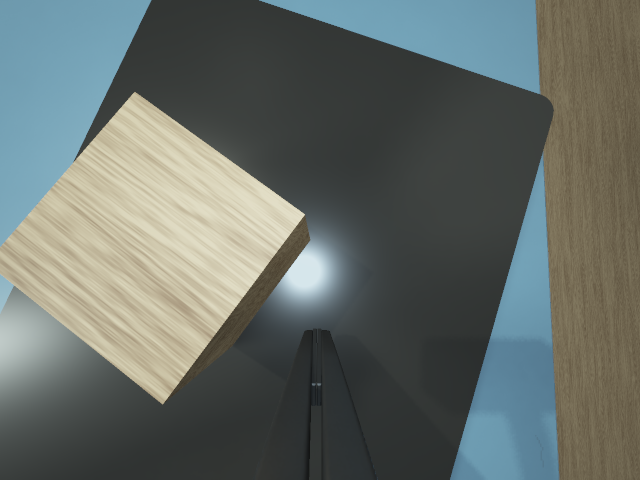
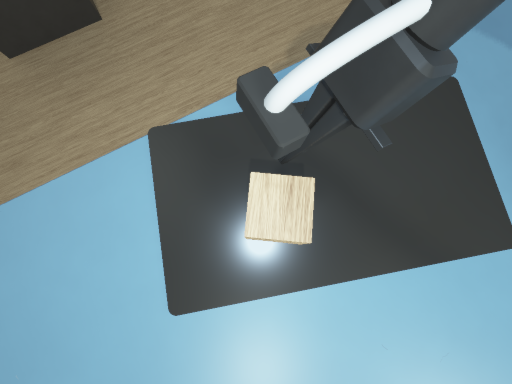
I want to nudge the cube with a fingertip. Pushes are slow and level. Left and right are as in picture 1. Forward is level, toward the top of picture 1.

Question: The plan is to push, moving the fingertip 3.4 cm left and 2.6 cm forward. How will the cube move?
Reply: It slides along with almost no turn.
